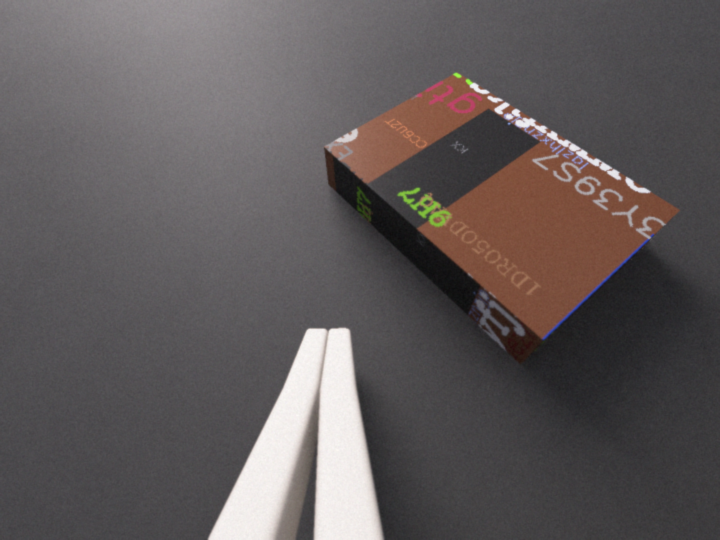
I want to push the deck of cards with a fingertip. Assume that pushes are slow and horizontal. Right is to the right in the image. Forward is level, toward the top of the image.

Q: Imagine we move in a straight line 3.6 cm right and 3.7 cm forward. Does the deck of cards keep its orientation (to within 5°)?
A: Yes
